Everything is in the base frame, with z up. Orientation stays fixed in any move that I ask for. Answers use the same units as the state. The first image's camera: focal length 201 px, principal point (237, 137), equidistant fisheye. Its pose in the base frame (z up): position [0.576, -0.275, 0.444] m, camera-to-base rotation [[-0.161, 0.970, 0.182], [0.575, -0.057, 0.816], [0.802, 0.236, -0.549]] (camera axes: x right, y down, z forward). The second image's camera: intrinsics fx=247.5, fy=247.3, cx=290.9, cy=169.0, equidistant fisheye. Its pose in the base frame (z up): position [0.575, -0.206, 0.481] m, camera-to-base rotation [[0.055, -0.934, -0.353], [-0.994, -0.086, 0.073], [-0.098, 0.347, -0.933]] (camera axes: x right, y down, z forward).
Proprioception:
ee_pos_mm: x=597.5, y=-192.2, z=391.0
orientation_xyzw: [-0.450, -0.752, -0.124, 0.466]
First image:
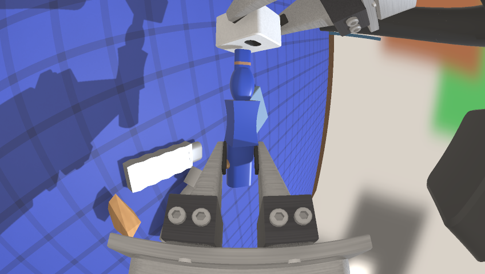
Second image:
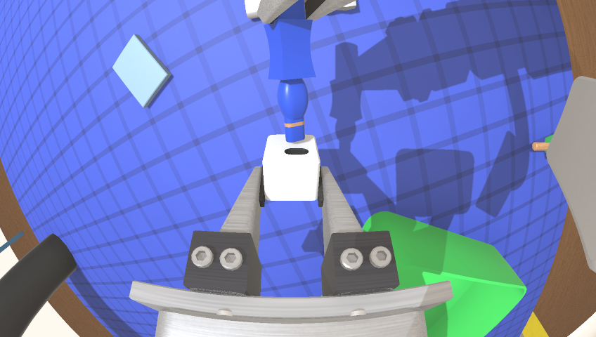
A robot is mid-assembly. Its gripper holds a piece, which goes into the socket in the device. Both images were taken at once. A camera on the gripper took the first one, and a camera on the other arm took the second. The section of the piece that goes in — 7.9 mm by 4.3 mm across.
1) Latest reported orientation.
[-0.450, -0.752, -0.124, 0.466]
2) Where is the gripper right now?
x=597.5, y=-192.2, z=391.0
